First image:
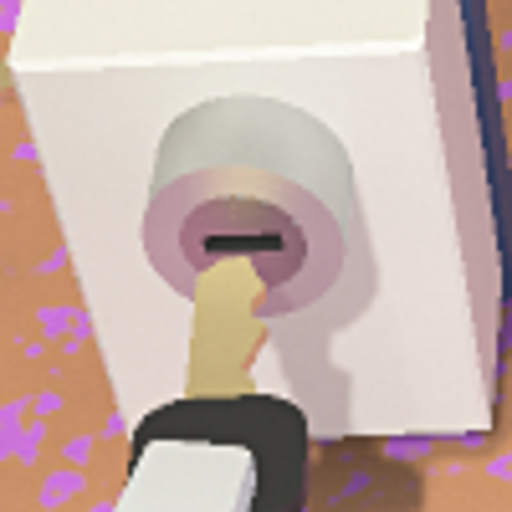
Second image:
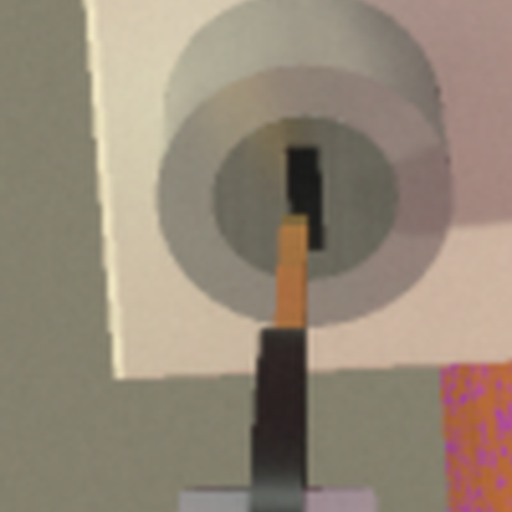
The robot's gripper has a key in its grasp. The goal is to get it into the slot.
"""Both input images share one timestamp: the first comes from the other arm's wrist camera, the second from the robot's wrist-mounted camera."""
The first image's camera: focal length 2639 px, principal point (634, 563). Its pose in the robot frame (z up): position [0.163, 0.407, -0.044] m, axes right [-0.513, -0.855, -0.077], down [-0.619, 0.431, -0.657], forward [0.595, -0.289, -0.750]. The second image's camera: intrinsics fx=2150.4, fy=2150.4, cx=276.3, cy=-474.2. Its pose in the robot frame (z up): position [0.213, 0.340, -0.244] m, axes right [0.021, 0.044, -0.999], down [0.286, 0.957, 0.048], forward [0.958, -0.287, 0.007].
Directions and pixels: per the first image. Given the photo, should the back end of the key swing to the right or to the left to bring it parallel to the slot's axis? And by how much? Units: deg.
left, 3 degrees
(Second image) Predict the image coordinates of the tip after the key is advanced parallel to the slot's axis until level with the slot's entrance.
(294, 199)
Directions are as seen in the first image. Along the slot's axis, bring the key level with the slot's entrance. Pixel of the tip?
(242, 238)
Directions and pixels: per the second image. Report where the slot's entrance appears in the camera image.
(305, 199)
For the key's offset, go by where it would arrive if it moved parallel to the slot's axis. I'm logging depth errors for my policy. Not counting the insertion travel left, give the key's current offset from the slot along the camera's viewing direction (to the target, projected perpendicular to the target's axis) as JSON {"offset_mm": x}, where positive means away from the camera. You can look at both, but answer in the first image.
{"offset_mm": -1}
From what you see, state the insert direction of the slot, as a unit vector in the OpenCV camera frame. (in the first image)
[0.02, -0.75, 0.66]
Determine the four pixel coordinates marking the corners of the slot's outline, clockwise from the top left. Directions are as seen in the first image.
(201, 236), (281, 233), (285, 250), (205, 254)
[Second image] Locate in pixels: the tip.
(295, 231)
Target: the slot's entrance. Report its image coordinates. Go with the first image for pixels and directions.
(243, 243)
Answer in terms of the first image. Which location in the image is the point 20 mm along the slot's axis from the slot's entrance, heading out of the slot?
(222, 367)
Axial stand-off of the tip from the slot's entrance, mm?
4 mm
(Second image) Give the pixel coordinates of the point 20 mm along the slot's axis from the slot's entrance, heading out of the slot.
(310, 363)
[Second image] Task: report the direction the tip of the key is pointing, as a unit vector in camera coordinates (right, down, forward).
[0.04, -0.20, 0.98]
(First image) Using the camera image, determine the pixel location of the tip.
(237, 263)
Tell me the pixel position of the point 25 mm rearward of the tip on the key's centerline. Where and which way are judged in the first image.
(224, 415)
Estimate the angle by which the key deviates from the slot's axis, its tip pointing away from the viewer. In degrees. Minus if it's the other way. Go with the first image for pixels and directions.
3
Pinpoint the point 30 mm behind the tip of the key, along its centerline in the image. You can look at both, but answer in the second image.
(282, 483)
